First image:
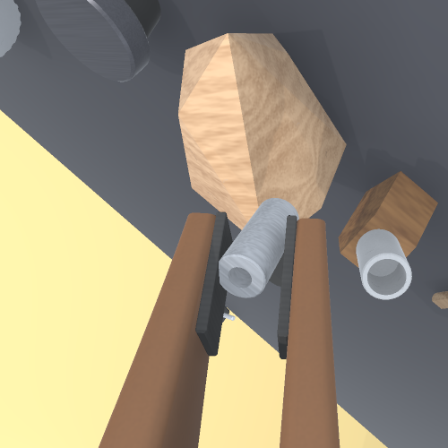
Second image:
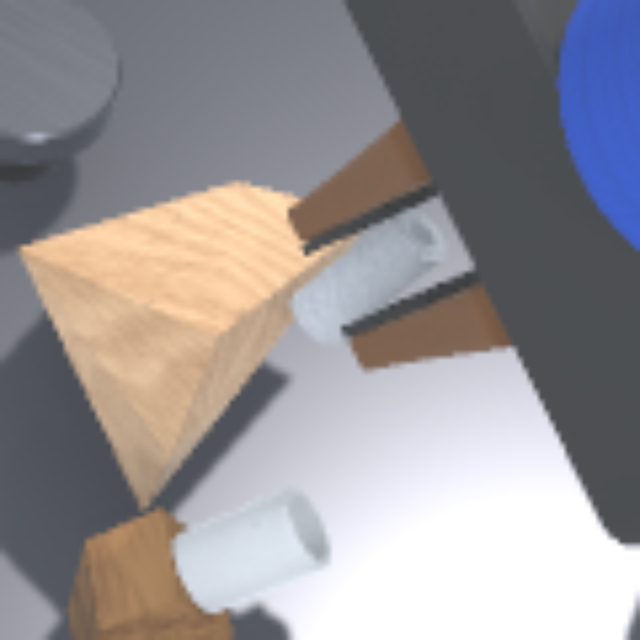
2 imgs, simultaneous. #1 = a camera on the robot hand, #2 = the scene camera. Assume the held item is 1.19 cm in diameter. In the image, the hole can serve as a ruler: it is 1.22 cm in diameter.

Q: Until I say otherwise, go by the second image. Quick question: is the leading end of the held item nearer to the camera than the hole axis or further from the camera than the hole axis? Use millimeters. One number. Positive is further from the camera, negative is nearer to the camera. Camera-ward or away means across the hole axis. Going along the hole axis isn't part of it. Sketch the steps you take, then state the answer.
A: The second image: tip at (316, 318), hole at (308, 527)
The first image: tip at (278, 217), hole at (386, 277)
Let g be the gap along the axis, d the offset away from the second image's camera, and s the offset downward in the second image
s ≈ -34.0 mm
In the second image it looks 17.1 mm out along the axis: 0.94 g + 0.35 d + 0.01 s = 17.1
In the first image it looks -23.9 mm out along the axis: 0.43 g - 0.83 d + 0.36 s = -23.9
Solving: g = 11.2 mm, d = 19.8 mm
So: 19.8

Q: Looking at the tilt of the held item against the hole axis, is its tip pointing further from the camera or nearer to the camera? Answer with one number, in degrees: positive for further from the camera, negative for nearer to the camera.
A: 14

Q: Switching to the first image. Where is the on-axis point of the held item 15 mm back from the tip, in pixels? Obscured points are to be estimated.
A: (259, 246)

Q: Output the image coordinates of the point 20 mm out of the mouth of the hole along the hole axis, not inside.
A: (396, 308)

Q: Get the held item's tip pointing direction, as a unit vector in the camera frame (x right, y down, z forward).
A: [0.23, -0.45, 0.87]

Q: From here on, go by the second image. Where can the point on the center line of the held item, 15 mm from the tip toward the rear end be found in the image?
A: (372, 273)

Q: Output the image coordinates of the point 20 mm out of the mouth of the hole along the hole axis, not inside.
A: (408, 486)

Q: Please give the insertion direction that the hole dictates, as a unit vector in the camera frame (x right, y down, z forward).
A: [-0.75, 0.42, 0.52]

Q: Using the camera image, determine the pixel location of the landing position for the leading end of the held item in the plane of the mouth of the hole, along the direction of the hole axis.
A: (264, 341)

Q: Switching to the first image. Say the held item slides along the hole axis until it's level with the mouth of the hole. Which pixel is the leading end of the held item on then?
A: (281, 206)

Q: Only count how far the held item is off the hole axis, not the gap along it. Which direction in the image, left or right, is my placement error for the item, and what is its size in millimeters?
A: Left, 30.0 mm

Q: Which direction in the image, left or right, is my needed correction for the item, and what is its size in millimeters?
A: Right, 30.0 mm

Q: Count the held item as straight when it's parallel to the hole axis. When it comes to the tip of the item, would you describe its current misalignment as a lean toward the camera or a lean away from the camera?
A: Toward

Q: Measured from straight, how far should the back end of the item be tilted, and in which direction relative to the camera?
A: 11°, toward the camera
